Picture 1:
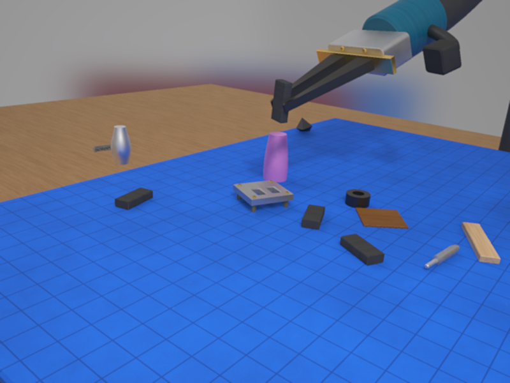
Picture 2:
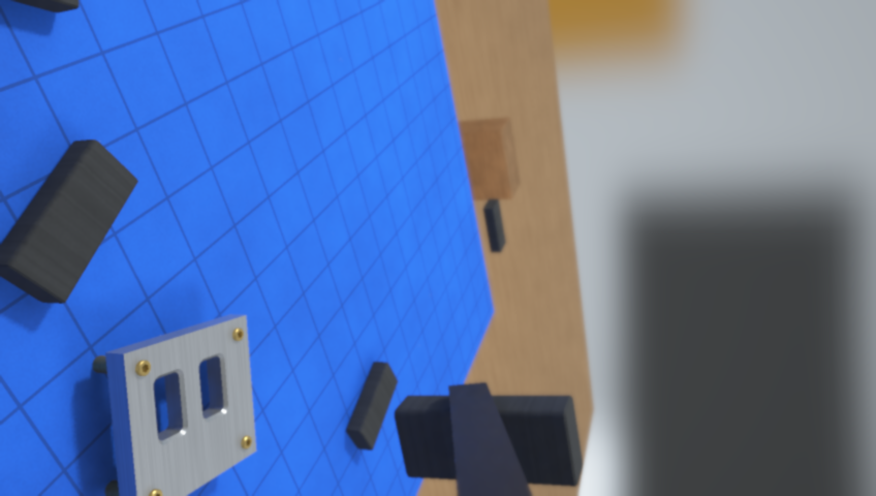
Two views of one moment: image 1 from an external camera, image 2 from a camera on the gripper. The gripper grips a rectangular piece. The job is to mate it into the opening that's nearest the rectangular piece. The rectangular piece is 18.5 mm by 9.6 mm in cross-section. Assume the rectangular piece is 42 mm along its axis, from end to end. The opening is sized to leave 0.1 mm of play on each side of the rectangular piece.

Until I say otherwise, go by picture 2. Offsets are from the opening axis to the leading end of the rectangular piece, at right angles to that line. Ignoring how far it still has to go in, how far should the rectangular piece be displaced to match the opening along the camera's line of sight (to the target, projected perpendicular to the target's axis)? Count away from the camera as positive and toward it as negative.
+0.9 mm
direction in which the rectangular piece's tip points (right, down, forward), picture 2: [-0.91, 0.10, 0.39]
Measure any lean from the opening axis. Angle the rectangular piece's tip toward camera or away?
toward
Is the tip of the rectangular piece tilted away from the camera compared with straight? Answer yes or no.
yes
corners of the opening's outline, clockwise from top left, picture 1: (265, 187), (273, 186), (281, 192), (273, 193)
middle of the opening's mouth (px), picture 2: (171, 406)
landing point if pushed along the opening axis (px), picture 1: (274, 189)
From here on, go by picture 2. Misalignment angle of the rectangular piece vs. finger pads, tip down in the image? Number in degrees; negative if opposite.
6
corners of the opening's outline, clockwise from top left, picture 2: (155, 380), (180, 370), (186, 430), (161, 443)
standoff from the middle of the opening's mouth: 77.7 mm
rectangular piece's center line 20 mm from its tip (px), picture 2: (483, 437)
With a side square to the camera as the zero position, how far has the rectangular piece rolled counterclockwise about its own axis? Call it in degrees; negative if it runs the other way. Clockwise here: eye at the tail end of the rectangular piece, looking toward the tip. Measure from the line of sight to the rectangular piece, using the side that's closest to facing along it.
31
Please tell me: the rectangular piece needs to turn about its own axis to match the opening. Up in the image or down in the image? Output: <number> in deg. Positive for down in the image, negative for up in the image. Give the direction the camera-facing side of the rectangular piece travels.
-8
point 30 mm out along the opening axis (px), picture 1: (275, 163)
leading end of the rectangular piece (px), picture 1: (279, 120)
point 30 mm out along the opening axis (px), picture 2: (253, 416)
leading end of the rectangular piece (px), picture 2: (407, 435)
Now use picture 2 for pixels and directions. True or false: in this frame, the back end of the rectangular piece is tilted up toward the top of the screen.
True
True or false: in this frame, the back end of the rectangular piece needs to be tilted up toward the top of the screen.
False
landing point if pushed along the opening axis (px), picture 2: (168, 407)
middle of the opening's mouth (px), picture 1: (273, 189)
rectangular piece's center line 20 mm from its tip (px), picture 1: (281, 102)
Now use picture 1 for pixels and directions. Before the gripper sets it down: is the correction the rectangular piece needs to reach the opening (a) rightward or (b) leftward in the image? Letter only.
b
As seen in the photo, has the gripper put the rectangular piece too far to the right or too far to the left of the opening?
It has put it too far to the right.
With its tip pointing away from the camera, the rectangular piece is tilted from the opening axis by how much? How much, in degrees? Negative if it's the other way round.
4
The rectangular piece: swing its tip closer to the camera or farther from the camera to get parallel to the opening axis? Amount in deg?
4 degrees closer
